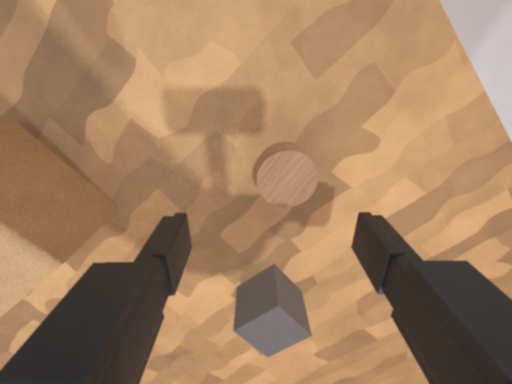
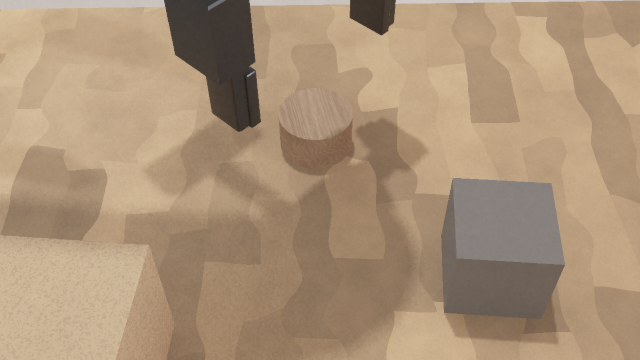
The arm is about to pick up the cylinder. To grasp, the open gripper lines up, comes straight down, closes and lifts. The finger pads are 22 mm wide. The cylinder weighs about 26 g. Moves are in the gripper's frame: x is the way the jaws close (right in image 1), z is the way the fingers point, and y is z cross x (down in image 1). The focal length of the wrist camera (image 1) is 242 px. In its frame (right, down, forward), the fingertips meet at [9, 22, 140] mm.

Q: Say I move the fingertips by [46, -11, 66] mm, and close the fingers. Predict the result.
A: A finger hits the cylinder on the way in.

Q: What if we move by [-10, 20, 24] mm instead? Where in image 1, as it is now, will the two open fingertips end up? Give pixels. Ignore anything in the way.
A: [186, 235] and [322, 234]

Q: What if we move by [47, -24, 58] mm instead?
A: [266, 159] and [392, 159]

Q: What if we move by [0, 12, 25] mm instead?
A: [200, 224] and [337, 223]

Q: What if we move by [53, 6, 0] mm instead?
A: [281, 239] and [442, 238]

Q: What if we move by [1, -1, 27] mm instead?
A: [200, 207] and [341, 207]

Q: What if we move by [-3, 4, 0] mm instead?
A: [186, 236] and [348, 235]

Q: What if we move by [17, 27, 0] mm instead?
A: [222, 267] and [373, 266]
